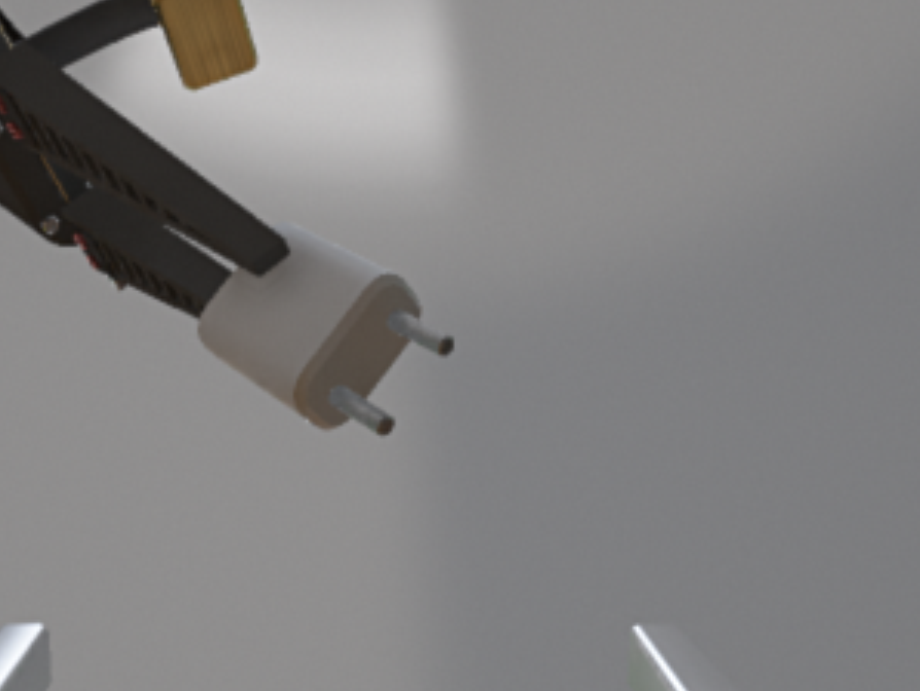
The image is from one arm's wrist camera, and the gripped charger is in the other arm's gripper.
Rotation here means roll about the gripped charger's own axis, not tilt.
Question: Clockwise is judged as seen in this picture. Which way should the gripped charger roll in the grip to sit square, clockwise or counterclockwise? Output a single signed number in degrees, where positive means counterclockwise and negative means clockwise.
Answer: -17

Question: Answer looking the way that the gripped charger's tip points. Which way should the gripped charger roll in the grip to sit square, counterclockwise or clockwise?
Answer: Counterclockwise

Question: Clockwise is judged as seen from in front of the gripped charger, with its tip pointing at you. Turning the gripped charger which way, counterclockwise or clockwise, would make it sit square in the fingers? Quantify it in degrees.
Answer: Clockwise, 17 degrees

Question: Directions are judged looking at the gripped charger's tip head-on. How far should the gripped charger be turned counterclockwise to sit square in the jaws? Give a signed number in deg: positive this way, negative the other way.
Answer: -17
